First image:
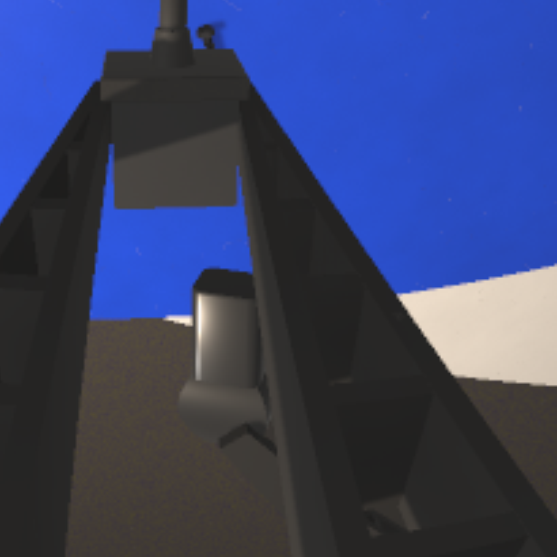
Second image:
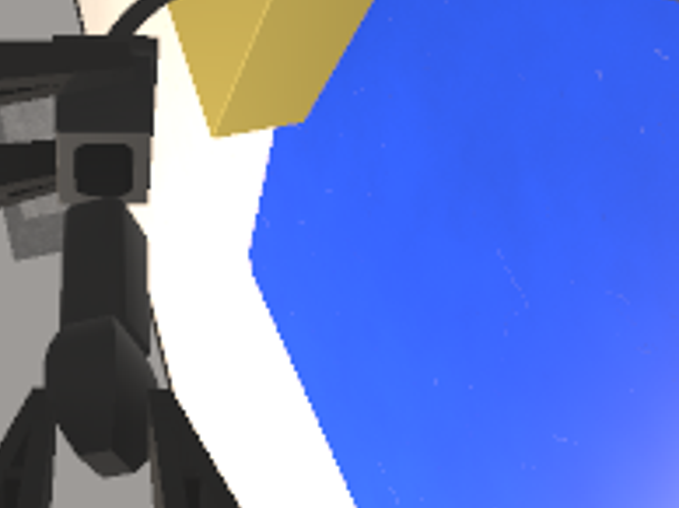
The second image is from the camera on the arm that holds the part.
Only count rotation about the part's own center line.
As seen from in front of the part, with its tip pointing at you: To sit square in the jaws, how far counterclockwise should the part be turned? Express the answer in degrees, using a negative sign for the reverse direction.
+23.3

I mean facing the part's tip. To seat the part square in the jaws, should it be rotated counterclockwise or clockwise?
counterclockwise

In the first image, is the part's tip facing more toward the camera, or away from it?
toward
